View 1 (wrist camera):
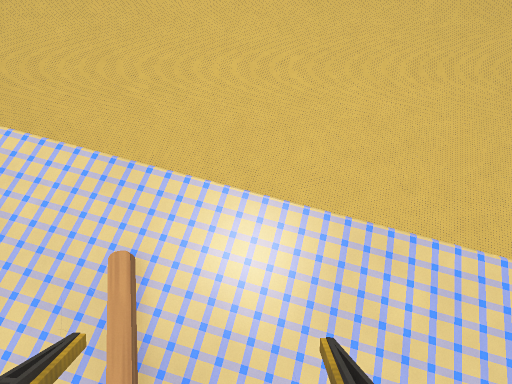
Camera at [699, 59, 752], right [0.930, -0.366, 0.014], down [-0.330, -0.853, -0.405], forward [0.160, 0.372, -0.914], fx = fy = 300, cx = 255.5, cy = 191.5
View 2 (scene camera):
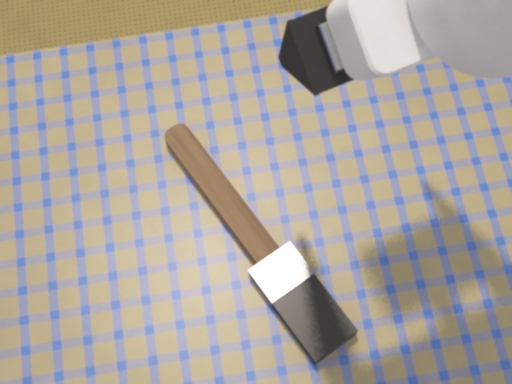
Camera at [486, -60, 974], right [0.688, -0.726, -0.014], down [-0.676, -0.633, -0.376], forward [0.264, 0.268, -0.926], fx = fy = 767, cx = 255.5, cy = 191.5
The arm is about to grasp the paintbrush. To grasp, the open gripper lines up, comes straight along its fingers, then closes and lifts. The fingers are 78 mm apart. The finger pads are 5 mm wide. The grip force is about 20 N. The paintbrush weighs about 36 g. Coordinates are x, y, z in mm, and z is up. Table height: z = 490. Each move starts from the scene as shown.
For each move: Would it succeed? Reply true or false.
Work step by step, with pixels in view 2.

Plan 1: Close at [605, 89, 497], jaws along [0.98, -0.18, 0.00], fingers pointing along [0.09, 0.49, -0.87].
Open fingertips: [177, 231] and [272, 166]
Their height above the table: 7 mm
Way in: clear.
The fingers overlap it by 7 mm from their tips.
Width at the pads: 17 mm
Once gripped, the pads press on it head-on.
Weight: about 36 g
Center of mass: [261, 248]
The pads can hold that.
Answer: true

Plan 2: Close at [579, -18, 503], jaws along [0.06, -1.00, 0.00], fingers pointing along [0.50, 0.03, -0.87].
Open fingertips: [271, 295] and [371, 375]
Their height above the table: 13 mm
Way in: a finger hits the paintbrush at [268, 297].
Answer: false

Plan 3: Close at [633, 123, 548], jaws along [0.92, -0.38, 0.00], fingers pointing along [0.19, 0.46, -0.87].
Open fingertips: [157, 126] and [271, 81]
Their height above the table: 58 mm
Way in: clear.
Between the pads: nothing. They close 90 mm to the side of it.
Answer: false
